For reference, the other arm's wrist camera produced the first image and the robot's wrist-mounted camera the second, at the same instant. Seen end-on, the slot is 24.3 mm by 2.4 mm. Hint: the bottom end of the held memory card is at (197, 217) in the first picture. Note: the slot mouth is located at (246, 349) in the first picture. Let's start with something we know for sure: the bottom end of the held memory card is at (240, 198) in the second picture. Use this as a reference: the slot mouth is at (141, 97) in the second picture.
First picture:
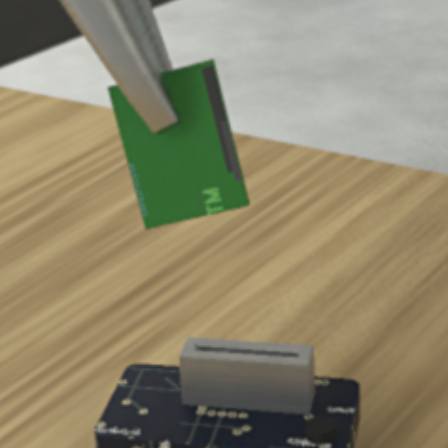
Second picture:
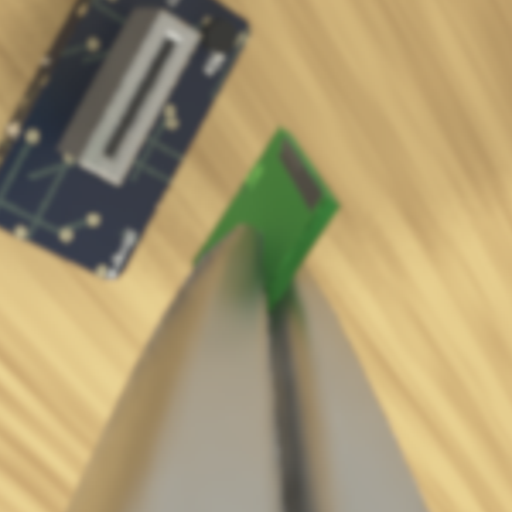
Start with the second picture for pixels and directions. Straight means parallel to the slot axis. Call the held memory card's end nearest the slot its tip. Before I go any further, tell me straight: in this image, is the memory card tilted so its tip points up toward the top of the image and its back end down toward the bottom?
Yes

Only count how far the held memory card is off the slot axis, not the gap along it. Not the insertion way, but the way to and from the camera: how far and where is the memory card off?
5 mm too far from the camera

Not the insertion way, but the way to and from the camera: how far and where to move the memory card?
5 mm closer to the camera

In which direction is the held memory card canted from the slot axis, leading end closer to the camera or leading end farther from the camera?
Farther

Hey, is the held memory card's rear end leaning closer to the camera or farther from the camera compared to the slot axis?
Closer
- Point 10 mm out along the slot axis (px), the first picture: (245, 312)
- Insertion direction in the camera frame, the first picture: [0.05, 0.87, 0.49]
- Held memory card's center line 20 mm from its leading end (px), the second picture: (260, 250)
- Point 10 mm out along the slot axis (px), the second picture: (162, 104)
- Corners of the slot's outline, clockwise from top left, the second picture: (168, 34), (179, 41), (113, 160), (102, 154)
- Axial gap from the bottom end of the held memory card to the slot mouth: 37 mm
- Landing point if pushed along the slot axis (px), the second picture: (145, 155)
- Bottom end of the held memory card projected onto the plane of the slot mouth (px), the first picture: (205, 360)

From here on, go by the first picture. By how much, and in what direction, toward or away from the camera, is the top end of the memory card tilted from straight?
18° away from the camera

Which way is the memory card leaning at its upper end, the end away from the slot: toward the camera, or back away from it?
Back away from it
